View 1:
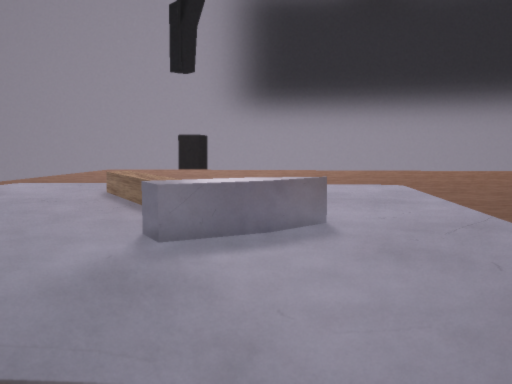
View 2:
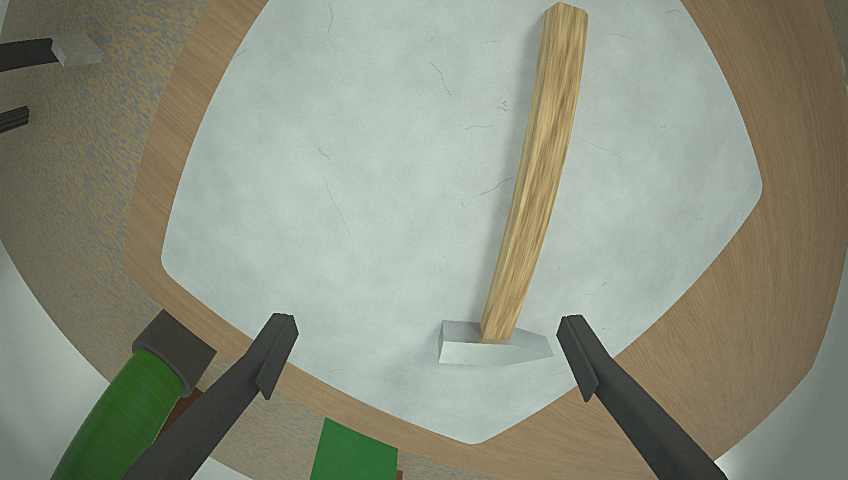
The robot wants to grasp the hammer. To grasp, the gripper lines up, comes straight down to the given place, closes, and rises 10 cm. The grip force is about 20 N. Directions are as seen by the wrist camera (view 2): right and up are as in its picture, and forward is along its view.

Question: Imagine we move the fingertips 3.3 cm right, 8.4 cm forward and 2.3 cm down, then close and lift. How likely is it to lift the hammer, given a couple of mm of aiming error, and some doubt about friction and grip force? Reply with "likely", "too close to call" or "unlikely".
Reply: likely

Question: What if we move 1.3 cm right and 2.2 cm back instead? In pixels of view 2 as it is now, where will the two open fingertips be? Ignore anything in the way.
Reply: (306, 343) and (613, 337)

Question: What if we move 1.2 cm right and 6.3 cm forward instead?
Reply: (356, 297) and (533, 297)

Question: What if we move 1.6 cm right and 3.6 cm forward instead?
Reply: (353, 307) and (558, 305)

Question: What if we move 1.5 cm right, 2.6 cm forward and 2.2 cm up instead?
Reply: (344, 265) and (565, 265)
